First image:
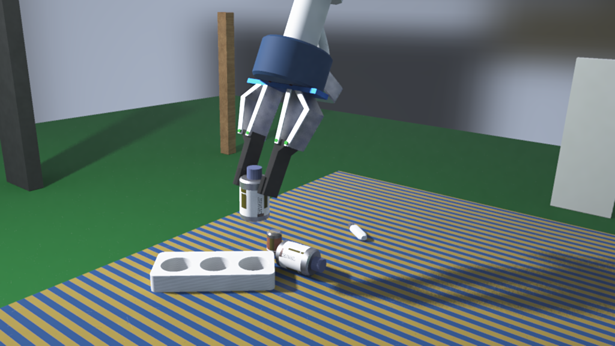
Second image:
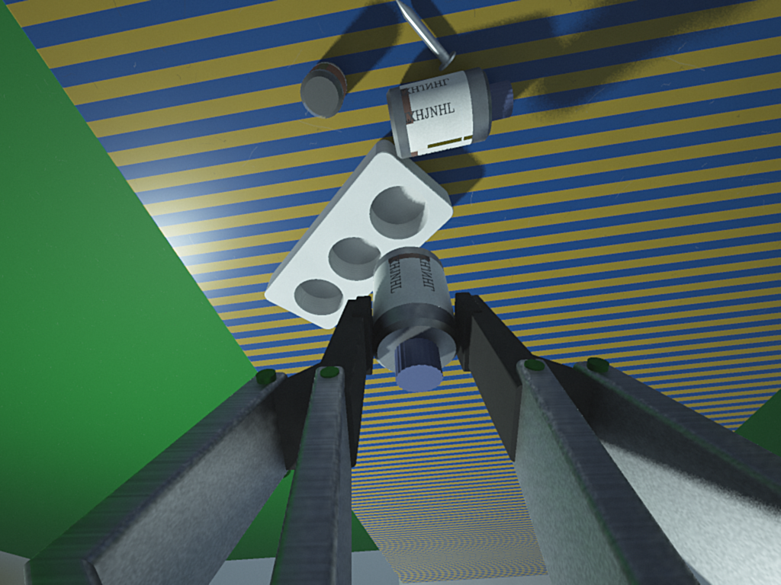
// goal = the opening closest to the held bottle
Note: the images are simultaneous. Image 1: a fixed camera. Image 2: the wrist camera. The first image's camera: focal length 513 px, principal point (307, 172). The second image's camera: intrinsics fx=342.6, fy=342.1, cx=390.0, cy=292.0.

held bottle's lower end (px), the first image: (254, 217)
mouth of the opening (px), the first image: (253, 263)
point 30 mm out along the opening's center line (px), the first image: (253, 240)
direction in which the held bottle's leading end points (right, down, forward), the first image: [-0.02, 0.95, 0.31]
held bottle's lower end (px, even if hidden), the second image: (408, 273)
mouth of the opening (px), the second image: (399, 214)
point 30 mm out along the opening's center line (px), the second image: (401, 240)
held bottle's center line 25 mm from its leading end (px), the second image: (411, 308)
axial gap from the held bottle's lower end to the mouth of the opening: 60 mm
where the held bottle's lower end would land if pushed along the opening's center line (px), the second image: (402, 213)
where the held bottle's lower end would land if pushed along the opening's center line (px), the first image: (255, 263)

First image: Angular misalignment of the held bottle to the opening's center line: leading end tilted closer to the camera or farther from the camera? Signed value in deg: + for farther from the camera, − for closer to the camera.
0.5

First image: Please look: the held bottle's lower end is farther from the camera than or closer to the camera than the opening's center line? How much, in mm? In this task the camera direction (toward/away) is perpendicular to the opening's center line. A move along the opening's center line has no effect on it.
1 mm closer
